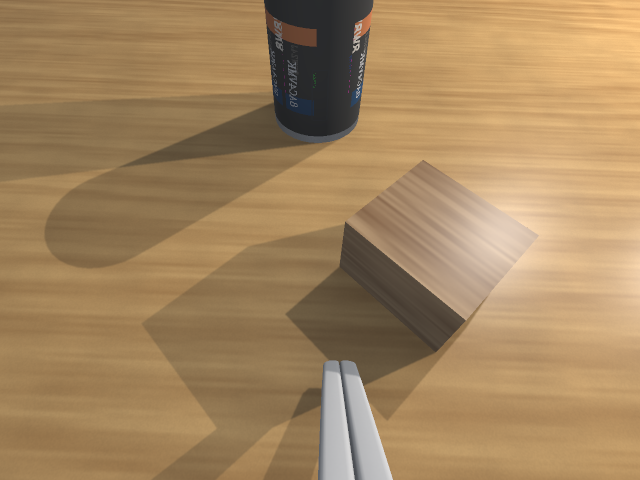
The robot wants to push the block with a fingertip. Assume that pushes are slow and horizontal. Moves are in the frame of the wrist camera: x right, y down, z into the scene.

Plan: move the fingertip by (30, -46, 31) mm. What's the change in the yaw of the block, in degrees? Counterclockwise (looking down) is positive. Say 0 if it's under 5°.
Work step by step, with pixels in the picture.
The push goes from (339, 365) to (401, 244).
In the picture, it goes mostly up.
The center of mass is at (429, 252). Projected to the push's height, it's at (424, 262).
The push's line passes left of the center of mass.
Pushing up, left of the center of mass, turns it clockwise.
Answer: -24
